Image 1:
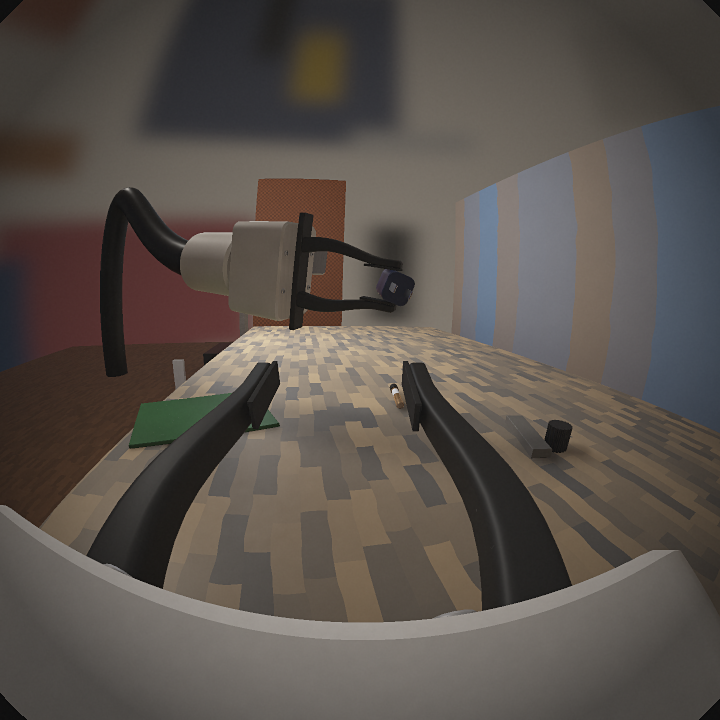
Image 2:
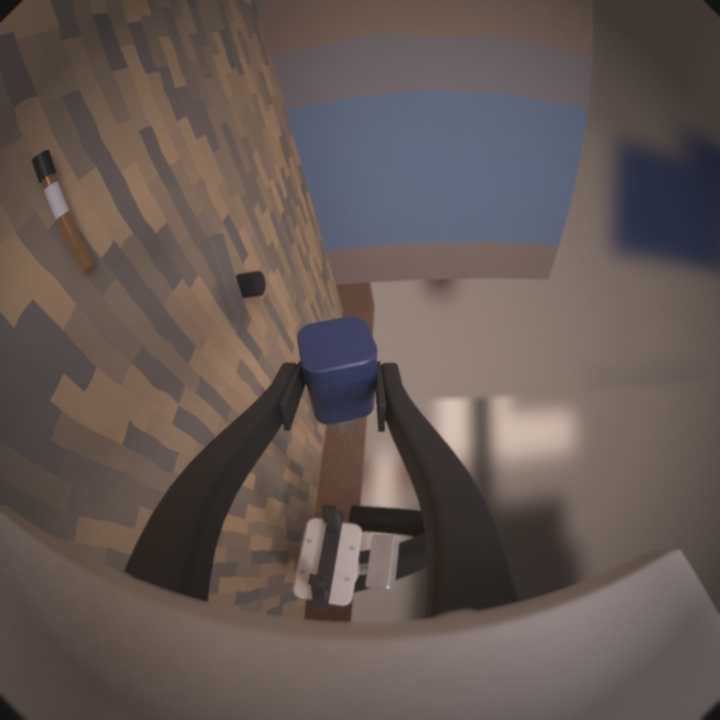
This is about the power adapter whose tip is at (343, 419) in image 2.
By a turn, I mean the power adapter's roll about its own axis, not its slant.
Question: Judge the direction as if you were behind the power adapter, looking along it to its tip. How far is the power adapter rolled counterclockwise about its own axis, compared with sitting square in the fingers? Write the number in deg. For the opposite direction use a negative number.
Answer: 15
